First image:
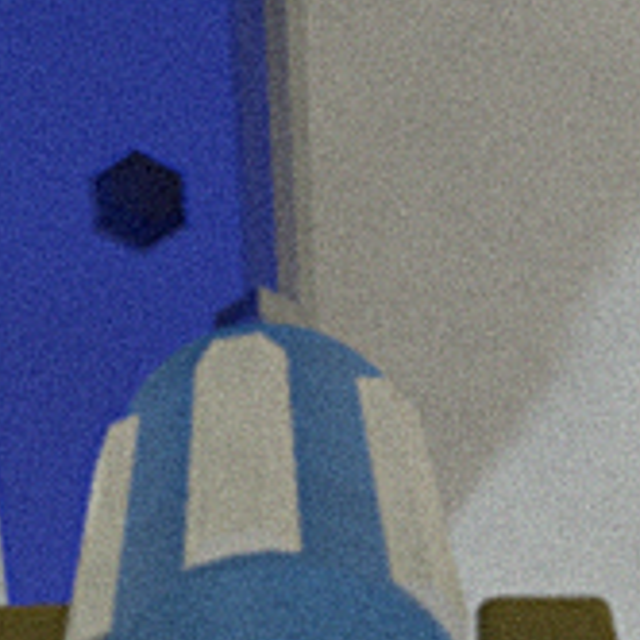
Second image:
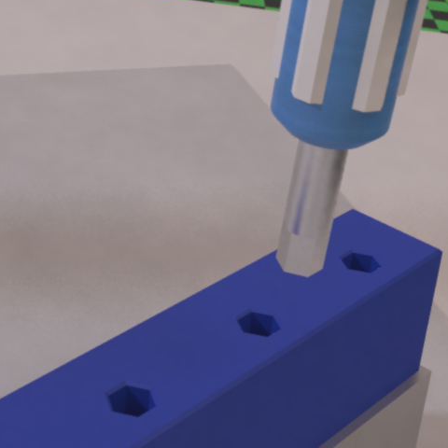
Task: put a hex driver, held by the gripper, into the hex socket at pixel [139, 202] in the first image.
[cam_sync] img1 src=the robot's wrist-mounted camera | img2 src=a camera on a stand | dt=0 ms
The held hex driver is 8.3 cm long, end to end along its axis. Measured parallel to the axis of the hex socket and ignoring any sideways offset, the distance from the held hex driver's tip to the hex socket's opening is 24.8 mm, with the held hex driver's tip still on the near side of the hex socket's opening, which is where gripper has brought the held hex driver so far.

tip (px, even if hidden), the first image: (261, 336)
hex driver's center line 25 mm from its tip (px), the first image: (265, 426)
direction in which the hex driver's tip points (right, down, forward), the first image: [-0.05, -0.44, 0.89]
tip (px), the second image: (298, 265)
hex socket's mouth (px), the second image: (259, 322)
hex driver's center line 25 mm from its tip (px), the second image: (320, 159)
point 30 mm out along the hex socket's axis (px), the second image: (271, 207)
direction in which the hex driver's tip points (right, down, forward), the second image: [-0.11, 0.86, 0.50]
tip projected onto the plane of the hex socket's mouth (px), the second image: (286, 362)
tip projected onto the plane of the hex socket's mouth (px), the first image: (277, 265)

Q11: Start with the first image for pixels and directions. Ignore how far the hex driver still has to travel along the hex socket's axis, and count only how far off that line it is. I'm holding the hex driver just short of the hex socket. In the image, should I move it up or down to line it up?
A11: up

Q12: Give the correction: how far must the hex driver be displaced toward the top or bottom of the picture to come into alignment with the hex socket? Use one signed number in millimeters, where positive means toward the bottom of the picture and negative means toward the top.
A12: -6.4 mm

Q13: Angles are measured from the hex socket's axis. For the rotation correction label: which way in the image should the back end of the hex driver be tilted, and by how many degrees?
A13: Left, 4.2°

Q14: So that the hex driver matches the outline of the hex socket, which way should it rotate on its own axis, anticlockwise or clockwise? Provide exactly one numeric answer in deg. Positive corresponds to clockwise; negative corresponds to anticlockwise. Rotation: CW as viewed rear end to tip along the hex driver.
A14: -0.3

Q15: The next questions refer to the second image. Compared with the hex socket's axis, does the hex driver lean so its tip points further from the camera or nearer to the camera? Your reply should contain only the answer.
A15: further
